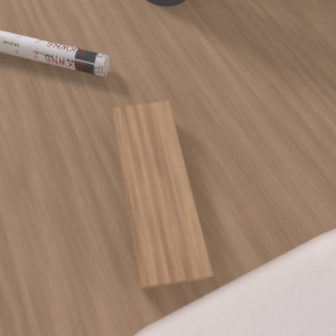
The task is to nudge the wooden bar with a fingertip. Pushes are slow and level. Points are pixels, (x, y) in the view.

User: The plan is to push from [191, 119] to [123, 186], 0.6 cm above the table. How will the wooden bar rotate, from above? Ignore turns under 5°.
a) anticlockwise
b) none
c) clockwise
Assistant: a
